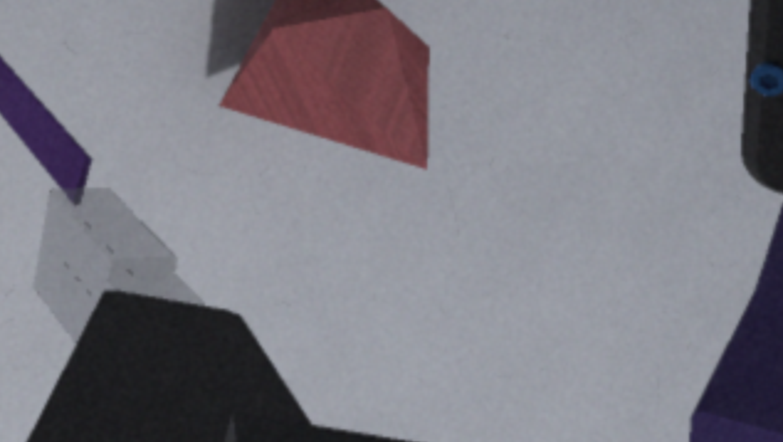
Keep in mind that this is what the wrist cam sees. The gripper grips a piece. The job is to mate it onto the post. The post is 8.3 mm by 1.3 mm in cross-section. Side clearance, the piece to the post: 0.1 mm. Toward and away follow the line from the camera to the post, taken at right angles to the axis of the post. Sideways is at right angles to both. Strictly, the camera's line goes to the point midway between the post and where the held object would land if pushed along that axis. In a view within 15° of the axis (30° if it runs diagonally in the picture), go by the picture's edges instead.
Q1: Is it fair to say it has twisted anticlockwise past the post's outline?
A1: Yes
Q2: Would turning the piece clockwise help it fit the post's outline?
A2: Yes.
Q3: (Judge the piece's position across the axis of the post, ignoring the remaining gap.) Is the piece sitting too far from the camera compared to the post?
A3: Yes
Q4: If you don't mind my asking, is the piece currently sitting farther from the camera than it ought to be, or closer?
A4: farther
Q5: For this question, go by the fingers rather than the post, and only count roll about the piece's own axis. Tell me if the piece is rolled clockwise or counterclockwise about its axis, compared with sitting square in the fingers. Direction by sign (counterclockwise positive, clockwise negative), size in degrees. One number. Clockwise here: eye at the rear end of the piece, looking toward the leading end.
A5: 0
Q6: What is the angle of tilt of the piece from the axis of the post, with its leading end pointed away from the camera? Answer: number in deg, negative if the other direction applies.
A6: 2
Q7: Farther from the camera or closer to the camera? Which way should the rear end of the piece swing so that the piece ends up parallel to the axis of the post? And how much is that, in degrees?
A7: 2° farther
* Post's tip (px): (82, 181)
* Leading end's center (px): (71, 238)
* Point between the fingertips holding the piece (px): (160, 347)
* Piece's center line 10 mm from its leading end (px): (98, 270)
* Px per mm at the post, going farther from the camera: 5.3
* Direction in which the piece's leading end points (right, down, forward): [-0.45, -0.49, 0.75]
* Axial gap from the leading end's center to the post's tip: 1 mm
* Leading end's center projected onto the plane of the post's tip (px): (68, 234)
